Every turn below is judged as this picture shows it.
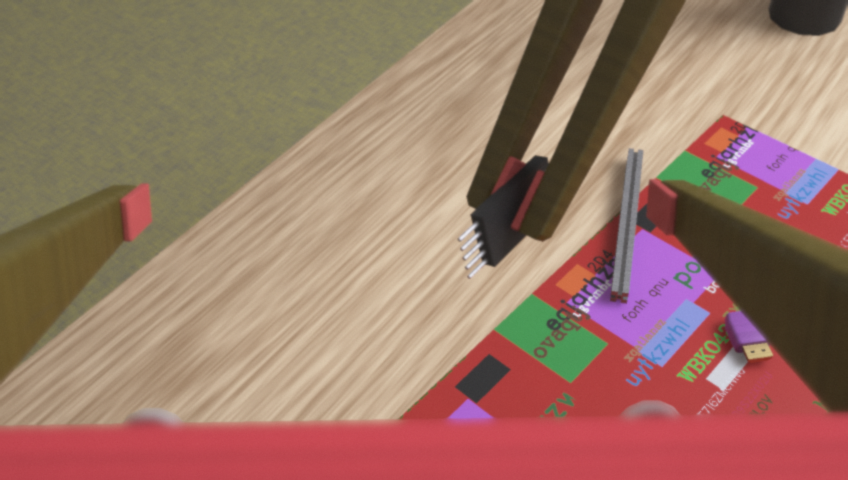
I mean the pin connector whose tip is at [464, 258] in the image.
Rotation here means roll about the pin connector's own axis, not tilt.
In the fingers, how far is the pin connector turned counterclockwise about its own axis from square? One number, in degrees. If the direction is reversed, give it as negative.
18
